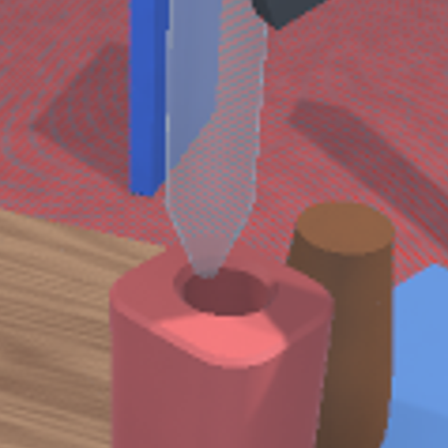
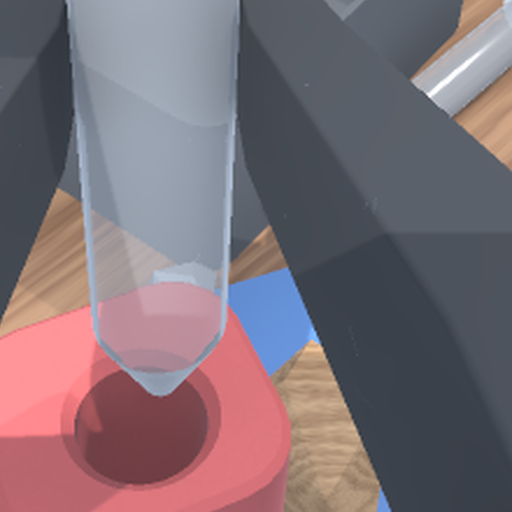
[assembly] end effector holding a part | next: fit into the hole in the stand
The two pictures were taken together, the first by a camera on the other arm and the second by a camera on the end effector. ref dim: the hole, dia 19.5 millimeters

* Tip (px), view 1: (205, 271)
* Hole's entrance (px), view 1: (226, 285)
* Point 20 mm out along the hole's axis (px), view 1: (231, 202)
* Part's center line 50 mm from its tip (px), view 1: (216, 42)
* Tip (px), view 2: (160, 382)
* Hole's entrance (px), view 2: (141, 416)
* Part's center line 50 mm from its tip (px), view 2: (156, 151)
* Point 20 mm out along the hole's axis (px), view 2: (138, 337)
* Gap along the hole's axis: 2.8 mm
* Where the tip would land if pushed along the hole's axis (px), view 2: (160, 392)
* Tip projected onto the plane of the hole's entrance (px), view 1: (204, 282)

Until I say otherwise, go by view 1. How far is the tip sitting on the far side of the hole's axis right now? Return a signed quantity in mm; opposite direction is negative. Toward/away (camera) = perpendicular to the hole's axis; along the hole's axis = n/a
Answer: 0.6
